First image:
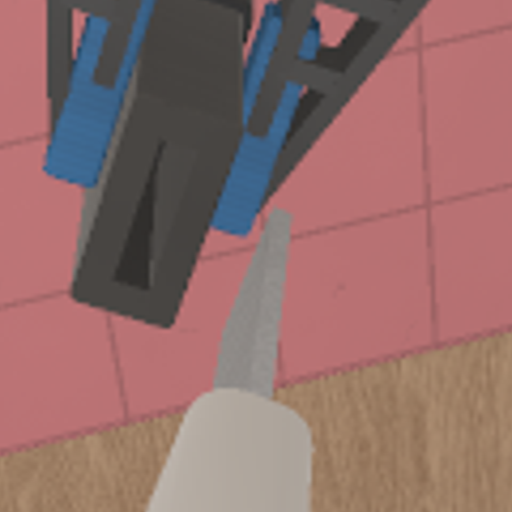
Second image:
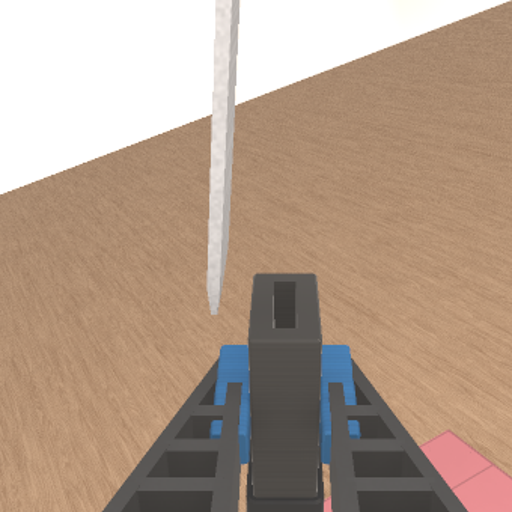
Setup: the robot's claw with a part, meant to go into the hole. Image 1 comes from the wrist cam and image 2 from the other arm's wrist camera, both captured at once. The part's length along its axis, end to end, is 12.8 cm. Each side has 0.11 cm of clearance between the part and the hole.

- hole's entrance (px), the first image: [154, 217]
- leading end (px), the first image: [259, 251]
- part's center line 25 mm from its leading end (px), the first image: [248, 330]
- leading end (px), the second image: [216, 301]
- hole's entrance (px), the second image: [285, 303]
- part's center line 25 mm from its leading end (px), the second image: [221, 180]
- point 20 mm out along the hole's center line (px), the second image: [285, 206]
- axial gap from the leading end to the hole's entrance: 0.5 mm
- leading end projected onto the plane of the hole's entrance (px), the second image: [216, 304]
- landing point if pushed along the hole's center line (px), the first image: [259, 249]
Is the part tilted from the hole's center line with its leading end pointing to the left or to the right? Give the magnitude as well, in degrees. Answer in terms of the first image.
4 degrees right
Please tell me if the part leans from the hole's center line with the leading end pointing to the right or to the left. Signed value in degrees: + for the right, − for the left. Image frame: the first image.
+4
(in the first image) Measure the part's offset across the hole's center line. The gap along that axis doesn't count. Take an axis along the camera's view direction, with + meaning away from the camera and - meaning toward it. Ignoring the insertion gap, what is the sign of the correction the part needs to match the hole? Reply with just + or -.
-
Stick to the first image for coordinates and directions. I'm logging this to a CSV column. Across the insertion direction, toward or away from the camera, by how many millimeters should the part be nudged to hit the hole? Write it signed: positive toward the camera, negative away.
3.9
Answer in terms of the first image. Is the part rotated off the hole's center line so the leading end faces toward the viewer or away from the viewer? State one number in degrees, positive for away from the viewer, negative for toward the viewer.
+6
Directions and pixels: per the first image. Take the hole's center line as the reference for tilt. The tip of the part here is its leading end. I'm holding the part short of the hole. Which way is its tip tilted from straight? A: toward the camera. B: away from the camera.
B
